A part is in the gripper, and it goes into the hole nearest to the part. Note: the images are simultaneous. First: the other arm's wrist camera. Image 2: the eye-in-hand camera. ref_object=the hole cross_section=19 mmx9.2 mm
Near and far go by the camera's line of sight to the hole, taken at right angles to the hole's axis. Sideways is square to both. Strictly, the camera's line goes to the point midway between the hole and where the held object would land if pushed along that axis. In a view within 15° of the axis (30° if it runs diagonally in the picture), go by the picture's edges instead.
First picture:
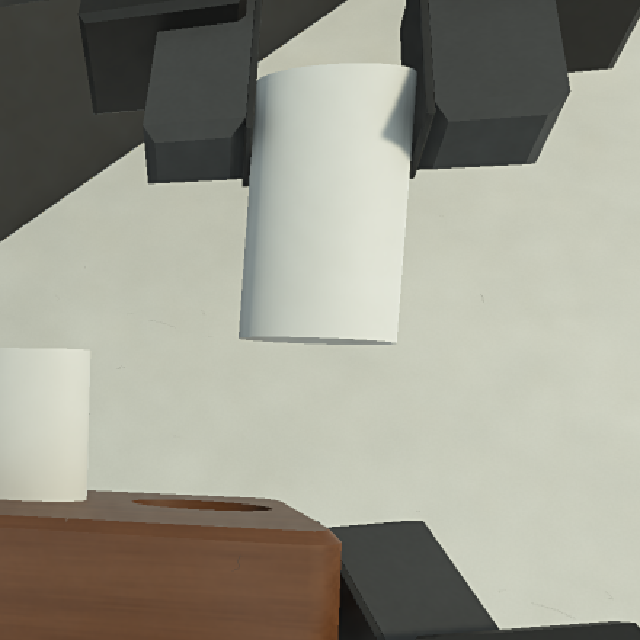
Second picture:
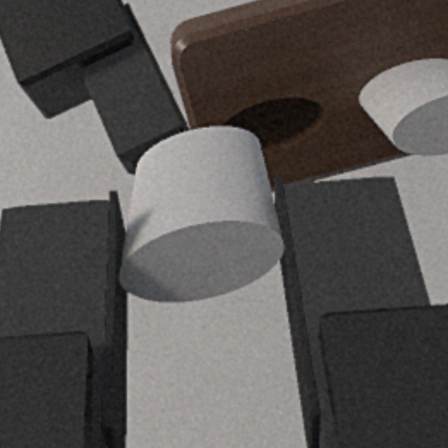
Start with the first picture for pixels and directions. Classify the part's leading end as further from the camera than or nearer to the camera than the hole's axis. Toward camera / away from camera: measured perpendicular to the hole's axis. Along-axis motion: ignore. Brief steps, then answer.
The first picture: leading end at [315, 340], hole at [200, 504]
The second picture: leading end at [197, 158], hole at [271, 125]
Let g be the gap along the axis, d the offset away from the first picture's camera, and s the offset to the right in the first picture
s ≈ 13.5 mm
In the first picture it looks 22.1 mm out along the axis: 0.99 g + 0.13 d - 0.01 s = 22.1
In the second picture it looks 0.2 mm out along the axis: 0.31 g + 0.9 d - 0.32 s = 0.2
Solving: g = 22.8 mm, d = -2.8 mm
Answer: Nearer
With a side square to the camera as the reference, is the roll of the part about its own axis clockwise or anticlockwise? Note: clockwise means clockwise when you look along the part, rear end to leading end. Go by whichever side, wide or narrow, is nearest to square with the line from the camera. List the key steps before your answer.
Across its leading end, its midline runs from [240, 338] to [393, 343]
Square to the camera, that would run from [239, 339] to [398, 342]
So it's rolled about 14° anticlockwise
Answer: Anticlockwise
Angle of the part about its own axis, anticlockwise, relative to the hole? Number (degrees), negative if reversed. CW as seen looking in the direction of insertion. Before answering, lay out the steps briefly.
Across its leading end, its midline runs from [240, 338] to [393, 343]
Matched to the hole, that would run from [240, 338] to [393, 343]
So it's rolled about 0°
Answer: 0
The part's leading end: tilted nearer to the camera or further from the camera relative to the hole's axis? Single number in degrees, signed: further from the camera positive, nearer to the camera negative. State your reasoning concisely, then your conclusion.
If it were straight, the part would be seen about 94° from end-on
It's seen about 95° from end-on
Its rear end leans 95 - 94 = 1° further from the camera, so its leading end points nearer to the camera
Answer: -1
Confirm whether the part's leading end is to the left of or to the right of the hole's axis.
Right
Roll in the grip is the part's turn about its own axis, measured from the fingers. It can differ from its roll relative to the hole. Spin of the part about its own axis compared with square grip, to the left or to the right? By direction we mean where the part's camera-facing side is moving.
Right
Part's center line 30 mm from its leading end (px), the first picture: [332, 107]
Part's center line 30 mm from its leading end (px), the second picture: [200, 247]
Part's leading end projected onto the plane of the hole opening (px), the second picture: [192, 115]
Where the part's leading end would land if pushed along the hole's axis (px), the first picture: [308, 515]
